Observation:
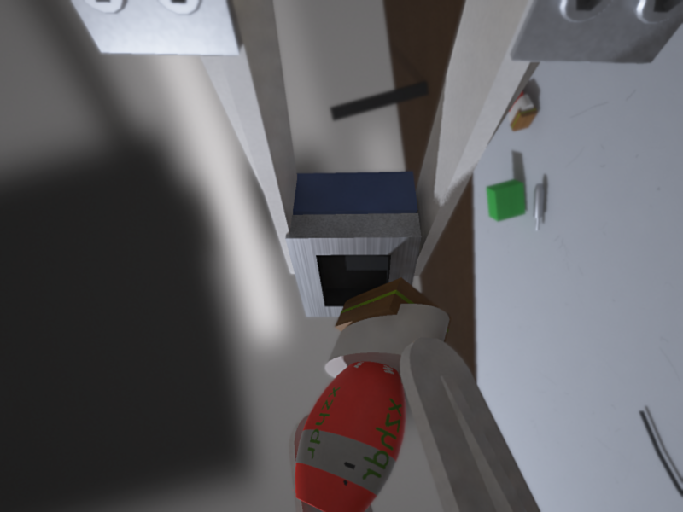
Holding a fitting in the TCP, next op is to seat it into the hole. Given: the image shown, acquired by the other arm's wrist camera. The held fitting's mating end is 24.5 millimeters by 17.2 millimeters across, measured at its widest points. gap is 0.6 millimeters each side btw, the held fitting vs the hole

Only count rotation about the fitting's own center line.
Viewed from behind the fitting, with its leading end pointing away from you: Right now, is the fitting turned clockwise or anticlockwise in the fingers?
Clockwise
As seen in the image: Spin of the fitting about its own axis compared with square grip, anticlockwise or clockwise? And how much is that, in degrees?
Clockwise, 4°
